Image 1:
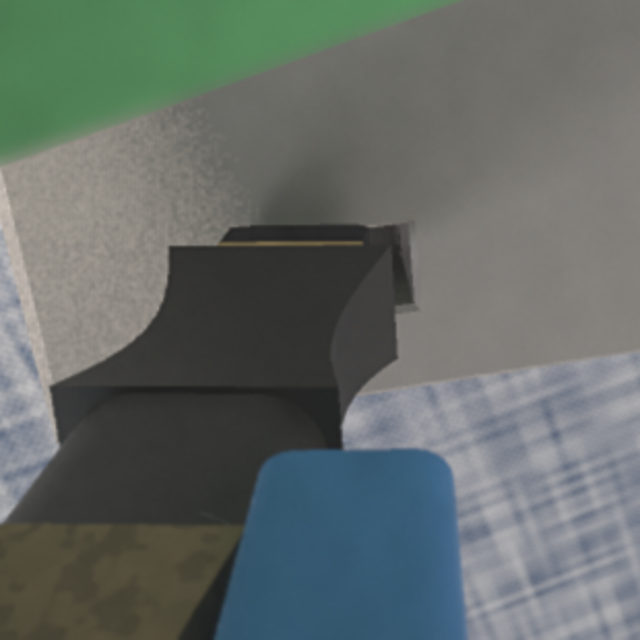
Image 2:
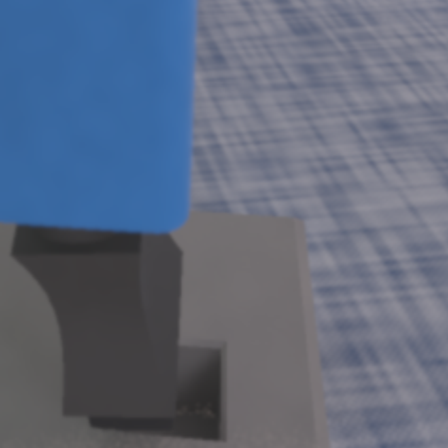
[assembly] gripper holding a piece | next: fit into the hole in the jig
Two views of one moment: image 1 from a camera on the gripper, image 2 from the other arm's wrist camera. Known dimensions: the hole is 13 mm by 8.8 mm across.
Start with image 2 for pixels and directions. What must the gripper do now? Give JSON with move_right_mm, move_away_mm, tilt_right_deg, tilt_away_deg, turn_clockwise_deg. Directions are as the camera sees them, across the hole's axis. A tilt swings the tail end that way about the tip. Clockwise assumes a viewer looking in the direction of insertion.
{"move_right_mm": 3.7, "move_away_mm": 2.6, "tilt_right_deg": 8, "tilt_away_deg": 15, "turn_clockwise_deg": -1}
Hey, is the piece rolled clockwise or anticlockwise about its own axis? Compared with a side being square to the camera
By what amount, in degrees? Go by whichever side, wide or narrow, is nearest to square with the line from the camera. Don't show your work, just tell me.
16° clockwise
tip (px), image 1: (309, 255)
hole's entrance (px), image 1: (342, 276)
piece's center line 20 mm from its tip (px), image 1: (250, 366)
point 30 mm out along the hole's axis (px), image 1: (381, 501)
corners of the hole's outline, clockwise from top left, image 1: (265, 244), (409, 225), (415, 306), (277, 326)
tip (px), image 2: (140, 388)
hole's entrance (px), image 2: (177, 384)
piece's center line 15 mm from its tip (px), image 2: (117, 293)
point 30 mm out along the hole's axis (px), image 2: (184, 125)
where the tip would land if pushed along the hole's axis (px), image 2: (140, 401)
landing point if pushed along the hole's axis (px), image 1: (308, 246)
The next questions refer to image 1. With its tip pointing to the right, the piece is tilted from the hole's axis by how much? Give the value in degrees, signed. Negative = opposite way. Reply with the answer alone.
15
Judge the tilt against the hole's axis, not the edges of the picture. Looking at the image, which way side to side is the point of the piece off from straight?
Right
